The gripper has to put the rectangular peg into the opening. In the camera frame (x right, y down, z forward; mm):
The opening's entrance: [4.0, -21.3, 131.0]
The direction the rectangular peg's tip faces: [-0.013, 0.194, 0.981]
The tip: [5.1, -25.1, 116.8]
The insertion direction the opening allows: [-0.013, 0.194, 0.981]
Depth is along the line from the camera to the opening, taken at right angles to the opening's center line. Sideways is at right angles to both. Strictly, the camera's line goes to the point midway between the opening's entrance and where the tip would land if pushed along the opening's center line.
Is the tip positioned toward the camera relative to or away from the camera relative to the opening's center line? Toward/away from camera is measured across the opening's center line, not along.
away

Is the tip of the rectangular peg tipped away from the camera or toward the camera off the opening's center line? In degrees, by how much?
0 deg

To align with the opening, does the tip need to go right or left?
left
